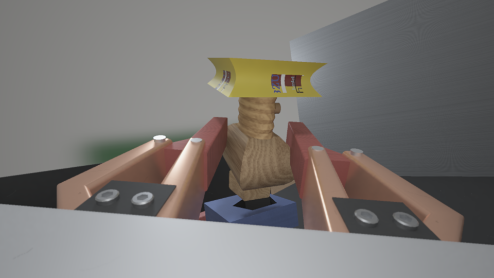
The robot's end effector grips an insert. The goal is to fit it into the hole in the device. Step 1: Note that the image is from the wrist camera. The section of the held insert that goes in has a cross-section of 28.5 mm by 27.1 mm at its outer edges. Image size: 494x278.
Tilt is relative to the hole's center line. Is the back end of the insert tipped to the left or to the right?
right
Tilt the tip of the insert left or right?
Right
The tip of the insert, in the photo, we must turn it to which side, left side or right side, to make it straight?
right
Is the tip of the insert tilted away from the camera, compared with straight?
Yes
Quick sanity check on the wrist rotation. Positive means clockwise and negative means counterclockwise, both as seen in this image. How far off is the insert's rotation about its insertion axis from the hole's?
9.7°
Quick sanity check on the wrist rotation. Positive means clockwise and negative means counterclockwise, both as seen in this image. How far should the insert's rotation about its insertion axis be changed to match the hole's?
-9.7°
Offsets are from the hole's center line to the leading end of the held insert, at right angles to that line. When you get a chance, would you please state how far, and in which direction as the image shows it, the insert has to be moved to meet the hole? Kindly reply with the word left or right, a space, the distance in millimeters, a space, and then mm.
right 2.1 mm
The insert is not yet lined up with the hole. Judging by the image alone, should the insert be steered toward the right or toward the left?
Toward the right
